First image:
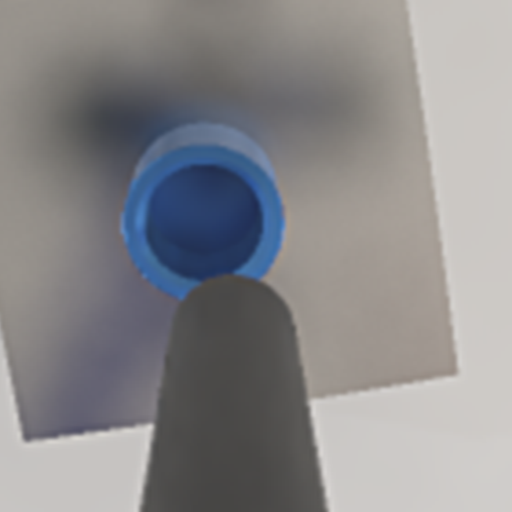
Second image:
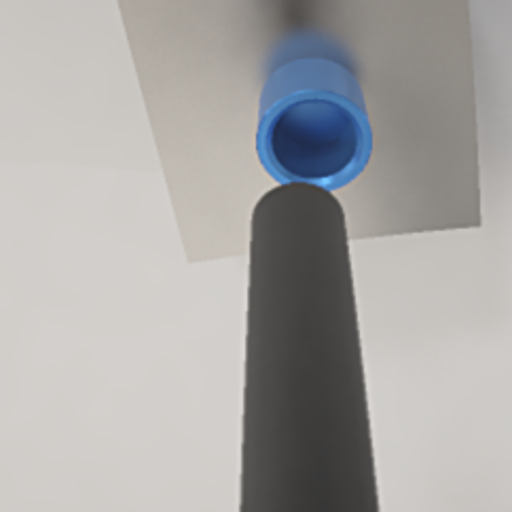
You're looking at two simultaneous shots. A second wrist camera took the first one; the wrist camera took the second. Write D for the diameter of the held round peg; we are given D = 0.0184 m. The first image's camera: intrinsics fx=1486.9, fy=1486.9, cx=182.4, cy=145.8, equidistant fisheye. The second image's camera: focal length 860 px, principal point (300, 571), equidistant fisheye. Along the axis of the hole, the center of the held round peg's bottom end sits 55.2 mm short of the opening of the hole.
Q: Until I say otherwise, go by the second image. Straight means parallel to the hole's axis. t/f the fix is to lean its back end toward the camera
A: true

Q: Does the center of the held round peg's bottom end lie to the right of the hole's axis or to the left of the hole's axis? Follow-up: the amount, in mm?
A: 4.3 mm left

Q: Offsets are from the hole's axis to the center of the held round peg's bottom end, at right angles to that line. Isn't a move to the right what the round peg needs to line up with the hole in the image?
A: Yes

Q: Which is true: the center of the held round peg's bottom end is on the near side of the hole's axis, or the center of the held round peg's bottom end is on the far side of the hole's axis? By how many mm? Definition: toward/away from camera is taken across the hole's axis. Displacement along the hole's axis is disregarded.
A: 5.6 mm to the near side

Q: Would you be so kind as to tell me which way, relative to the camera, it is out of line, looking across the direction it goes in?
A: Toward the camera
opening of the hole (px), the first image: (203, 224)
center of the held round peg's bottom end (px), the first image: (232, 336)
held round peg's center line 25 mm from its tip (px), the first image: (233, 382)
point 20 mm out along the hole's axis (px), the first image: (202, 248)
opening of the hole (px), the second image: (314, 143)
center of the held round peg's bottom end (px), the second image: (298, 222)
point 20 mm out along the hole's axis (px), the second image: (316, 174)
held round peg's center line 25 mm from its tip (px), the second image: (300, 292)
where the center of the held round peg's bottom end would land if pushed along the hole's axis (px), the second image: (296, 123)
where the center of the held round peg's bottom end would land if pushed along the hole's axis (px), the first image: (229, 253)

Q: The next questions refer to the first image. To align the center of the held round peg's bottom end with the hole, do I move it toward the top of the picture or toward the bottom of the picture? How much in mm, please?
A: 5.4 mm up

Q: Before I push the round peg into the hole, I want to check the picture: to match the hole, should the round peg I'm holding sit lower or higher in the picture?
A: higher

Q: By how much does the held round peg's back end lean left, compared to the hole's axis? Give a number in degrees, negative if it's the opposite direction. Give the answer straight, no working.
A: 1

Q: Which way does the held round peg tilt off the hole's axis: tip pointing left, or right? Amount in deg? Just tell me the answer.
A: 1° right
